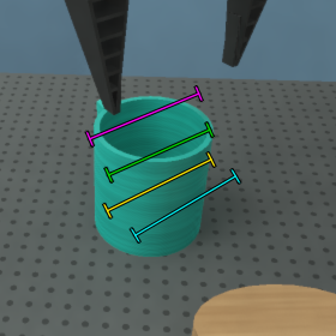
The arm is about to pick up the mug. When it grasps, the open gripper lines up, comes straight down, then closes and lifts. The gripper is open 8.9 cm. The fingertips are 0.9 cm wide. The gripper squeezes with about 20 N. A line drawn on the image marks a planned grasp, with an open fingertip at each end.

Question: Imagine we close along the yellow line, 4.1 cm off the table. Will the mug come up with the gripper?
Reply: Yes
